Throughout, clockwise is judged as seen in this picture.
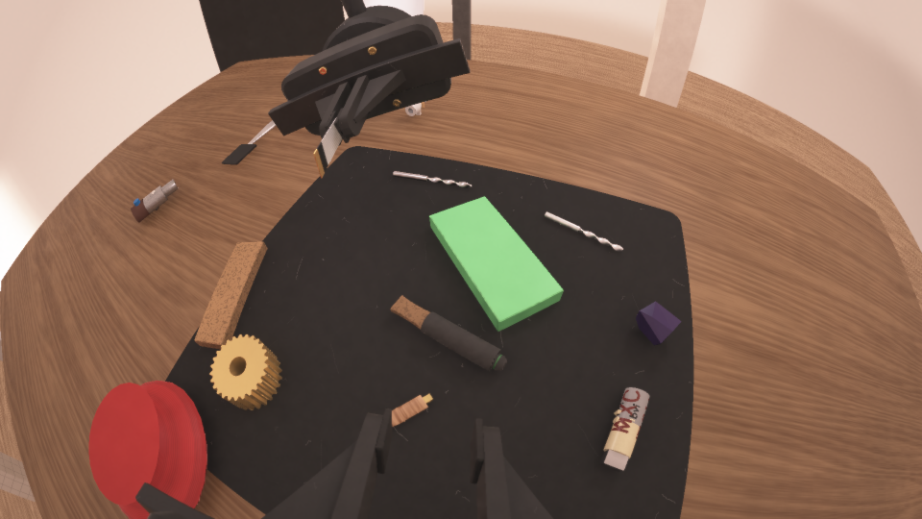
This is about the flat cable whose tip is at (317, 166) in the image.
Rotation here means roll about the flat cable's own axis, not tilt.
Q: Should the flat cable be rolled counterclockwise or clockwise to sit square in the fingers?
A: Counterclockwise
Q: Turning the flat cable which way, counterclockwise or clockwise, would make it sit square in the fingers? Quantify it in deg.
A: Counterclockwise, 15°
